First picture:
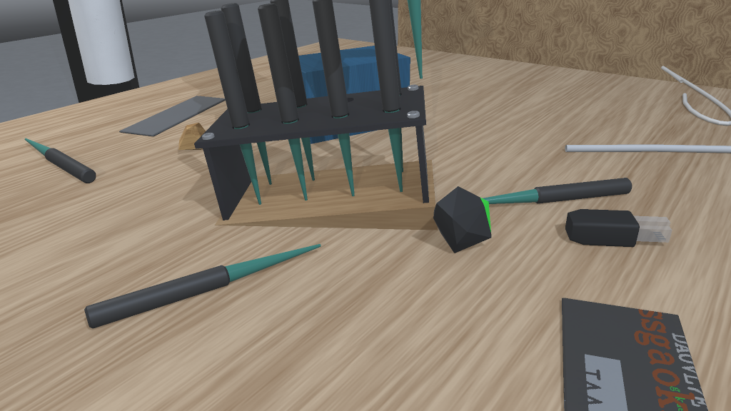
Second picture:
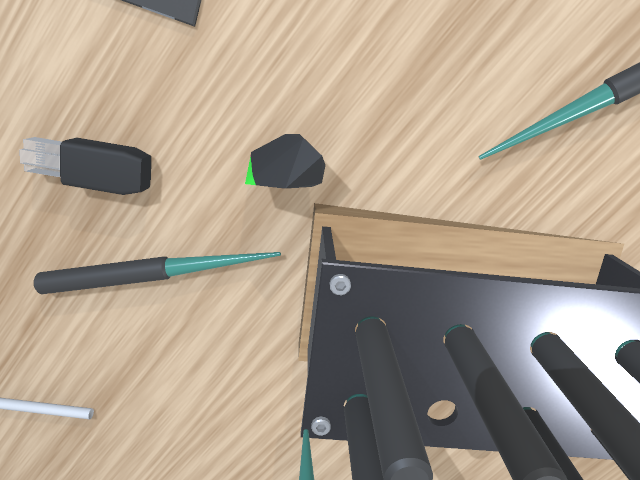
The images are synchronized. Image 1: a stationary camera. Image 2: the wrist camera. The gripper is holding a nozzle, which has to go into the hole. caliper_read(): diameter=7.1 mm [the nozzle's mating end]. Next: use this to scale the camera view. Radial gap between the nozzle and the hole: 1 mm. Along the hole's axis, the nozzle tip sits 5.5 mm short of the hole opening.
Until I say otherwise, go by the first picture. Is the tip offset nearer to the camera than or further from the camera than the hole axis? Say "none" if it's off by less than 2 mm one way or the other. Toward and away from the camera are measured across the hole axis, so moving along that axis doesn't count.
Further
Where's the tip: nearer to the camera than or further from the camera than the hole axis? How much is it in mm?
Further, 2.4 mm
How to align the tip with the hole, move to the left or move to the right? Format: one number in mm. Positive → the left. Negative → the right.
+40.6
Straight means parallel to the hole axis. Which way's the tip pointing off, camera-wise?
Away from the camera.
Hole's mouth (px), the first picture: [345, 100]
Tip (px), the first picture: [421, 78]
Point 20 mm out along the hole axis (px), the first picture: [339, 62]
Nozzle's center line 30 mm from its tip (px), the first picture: [415, 19]
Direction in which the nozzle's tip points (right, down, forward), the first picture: [0.13, 0.87, 0.48]
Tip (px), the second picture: [306, 431]
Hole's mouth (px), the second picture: [442, 413]
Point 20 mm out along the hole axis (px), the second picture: [462, 462]
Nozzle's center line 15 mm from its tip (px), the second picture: [306, 469]
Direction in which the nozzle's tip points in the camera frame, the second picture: [-0.03, -0.29, 0.96]
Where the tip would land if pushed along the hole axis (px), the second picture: [305, 418]
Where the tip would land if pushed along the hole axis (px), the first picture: [422, 88]
